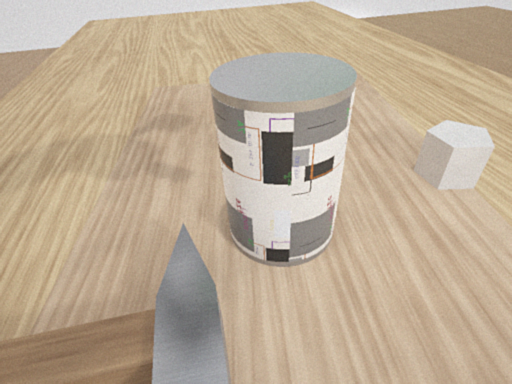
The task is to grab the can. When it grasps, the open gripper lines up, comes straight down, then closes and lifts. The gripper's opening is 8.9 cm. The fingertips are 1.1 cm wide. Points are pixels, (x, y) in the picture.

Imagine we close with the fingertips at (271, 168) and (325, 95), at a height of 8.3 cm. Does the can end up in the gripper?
Yes.
